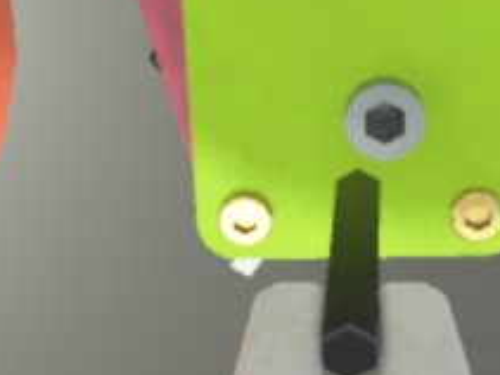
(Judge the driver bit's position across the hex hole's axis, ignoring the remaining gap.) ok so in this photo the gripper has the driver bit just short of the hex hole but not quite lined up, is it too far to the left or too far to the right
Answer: too far to the left

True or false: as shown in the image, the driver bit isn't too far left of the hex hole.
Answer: False

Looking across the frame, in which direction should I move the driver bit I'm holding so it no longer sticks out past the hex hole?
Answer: To the right.

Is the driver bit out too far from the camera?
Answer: No

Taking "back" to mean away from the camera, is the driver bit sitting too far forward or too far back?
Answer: too far forward

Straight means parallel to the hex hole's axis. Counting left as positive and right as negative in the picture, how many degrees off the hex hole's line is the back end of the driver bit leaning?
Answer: 2°

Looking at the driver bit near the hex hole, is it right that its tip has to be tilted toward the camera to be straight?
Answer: Yes
